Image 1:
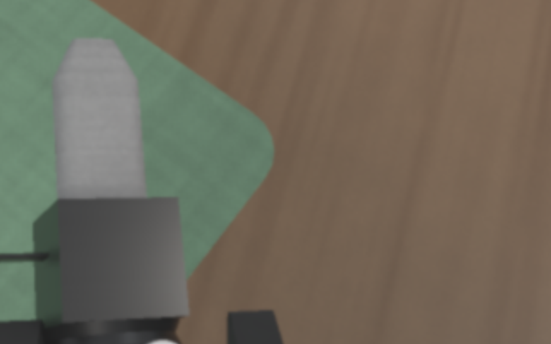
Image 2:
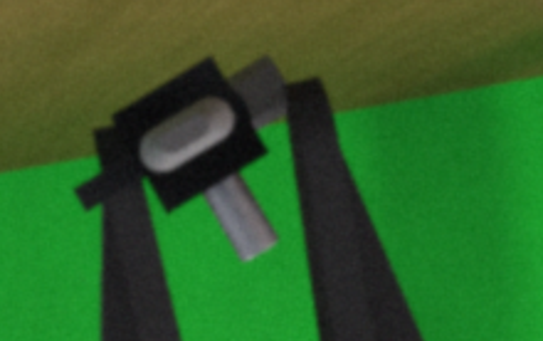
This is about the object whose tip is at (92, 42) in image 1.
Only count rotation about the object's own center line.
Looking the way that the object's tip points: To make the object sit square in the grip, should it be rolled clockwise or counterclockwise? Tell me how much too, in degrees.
counterclockwise, 17°
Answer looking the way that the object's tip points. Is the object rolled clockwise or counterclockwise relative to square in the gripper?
clockwise
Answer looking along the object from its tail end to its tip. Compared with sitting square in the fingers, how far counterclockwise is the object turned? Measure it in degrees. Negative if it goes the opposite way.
-17
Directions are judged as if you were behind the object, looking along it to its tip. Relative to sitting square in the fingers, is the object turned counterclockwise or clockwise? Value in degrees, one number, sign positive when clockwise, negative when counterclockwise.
17
